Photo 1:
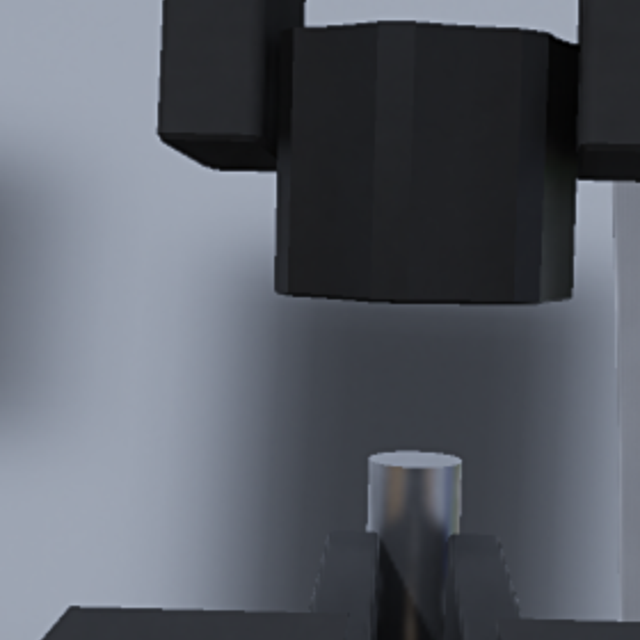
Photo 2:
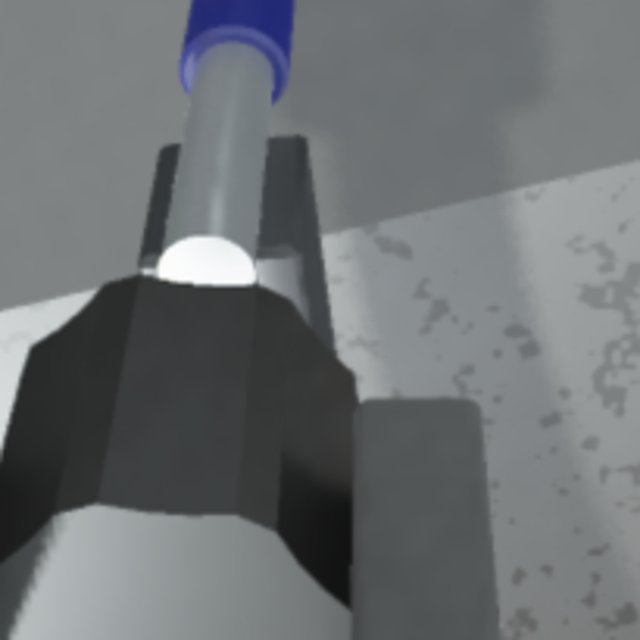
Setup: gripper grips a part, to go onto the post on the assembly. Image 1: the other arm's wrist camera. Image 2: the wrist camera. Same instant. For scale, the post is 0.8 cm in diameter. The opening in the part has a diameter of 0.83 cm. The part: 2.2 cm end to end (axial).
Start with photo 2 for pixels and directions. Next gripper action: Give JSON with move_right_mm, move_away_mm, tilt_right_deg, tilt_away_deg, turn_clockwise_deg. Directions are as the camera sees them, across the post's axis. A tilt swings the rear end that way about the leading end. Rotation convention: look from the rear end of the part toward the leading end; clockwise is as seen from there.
{"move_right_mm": 0.0, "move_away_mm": 0.0, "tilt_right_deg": 0, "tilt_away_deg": 0, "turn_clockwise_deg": 0}
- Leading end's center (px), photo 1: (420, 295)
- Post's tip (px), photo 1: (415, 459)
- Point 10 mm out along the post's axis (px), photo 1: (419, 344)
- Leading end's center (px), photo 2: (190, 398)
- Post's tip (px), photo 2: (206, 274)
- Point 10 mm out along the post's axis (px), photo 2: (195, 359)
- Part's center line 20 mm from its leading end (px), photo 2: (159, 621)
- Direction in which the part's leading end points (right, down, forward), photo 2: [0.00, -0.47, 0.88]
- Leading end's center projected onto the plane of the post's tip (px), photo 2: (206, 274)
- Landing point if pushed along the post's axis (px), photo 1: (415, 459)
